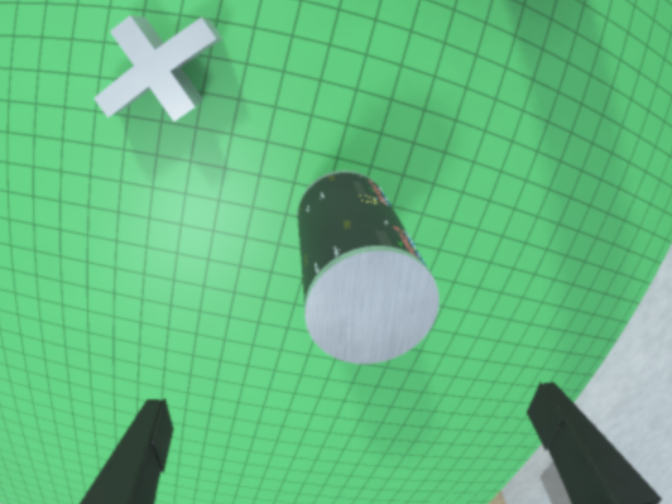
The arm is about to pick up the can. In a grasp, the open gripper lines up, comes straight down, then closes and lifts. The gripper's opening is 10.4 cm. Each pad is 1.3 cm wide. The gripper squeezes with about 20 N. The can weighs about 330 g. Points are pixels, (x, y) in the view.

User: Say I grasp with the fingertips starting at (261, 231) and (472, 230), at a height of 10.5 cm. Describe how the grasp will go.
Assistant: It slips out as the fingers close.
